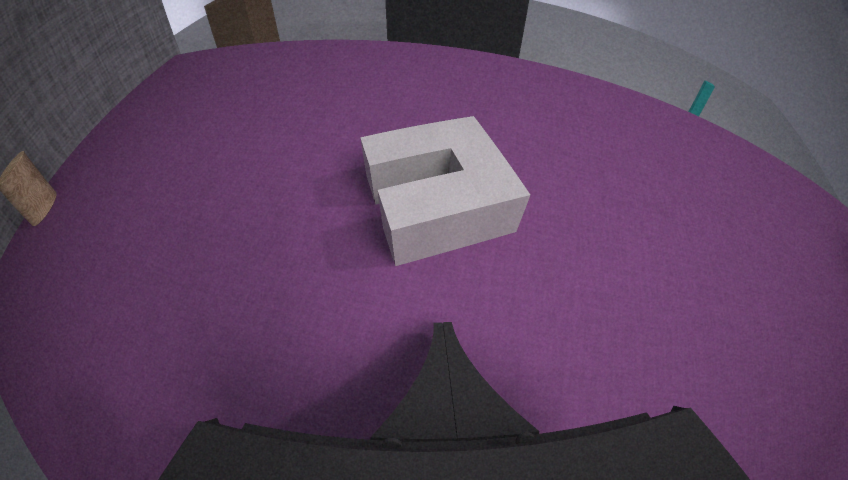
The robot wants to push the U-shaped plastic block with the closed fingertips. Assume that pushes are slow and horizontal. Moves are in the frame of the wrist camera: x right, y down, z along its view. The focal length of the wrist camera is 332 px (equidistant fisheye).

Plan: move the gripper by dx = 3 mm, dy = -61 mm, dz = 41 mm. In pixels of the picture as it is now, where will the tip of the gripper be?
(444, 207)

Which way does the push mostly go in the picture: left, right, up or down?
up

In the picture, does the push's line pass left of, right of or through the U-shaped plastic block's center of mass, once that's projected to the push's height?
Through it

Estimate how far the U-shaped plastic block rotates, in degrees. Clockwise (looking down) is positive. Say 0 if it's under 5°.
0

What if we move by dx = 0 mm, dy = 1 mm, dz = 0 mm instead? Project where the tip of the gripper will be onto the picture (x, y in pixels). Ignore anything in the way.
(442, 333)

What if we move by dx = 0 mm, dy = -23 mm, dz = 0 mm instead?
(442, 282)

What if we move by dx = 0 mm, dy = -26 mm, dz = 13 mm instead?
(441, 273)
